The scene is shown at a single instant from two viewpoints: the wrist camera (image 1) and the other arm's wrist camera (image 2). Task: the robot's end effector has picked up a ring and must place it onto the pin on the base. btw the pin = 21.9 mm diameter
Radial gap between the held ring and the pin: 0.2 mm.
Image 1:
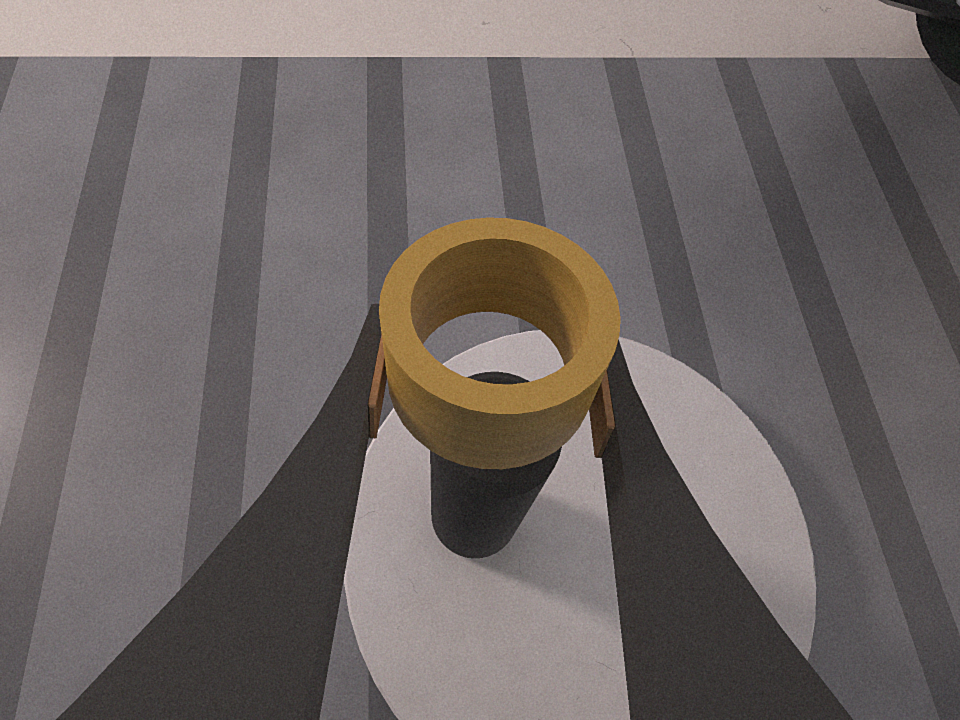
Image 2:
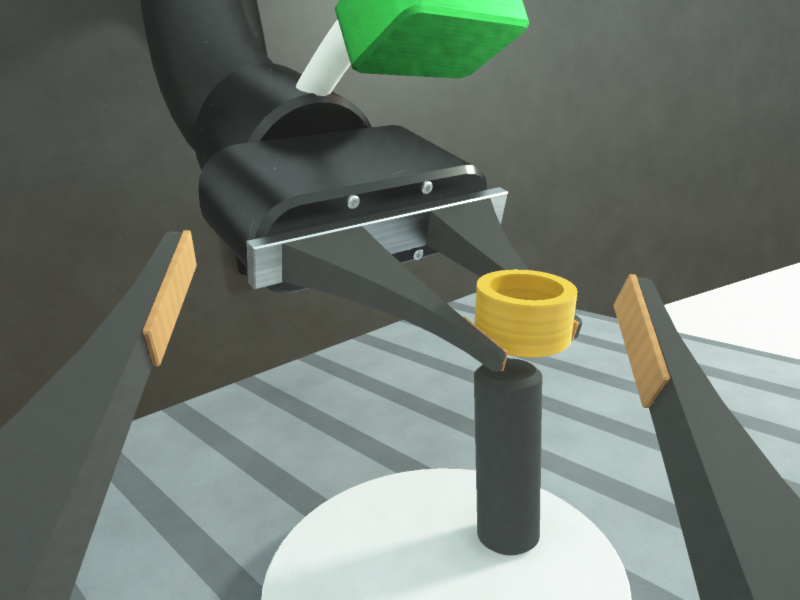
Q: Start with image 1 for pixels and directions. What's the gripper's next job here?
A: Tilt the ring's tail end 6° nearer to the camera, pivoting on its leading end. Move the ring 2.9 mm to the right and 3.5 mm nearer to the camera. Then slide it straight on.

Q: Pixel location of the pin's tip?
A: (497, 428)

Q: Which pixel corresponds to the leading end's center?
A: (490, 373)

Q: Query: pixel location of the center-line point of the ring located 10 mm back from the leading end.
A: (496, 335)

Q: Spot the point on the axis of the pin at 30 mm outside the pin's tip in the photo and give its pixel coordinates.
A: (520, 343)

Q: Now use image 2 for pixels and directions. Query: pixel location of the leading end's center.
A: (521, 335)

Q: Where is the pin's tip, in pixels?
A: (507, 369)

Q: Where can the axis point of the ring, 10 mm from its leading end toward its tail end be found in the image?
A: (524, 306)

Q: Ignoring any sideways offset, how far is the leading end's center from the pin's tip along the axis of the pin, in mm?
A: 12.1 mm

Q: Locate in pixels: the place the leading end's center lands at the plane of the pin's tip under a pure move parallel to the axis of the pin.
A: (521, 370)

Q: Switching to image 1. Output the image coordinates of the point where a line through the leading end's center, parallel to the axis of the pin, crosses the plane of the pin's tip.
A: (484, 404)

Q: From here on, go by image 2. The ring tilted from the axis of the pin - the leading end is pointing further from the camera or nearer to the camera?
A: Further
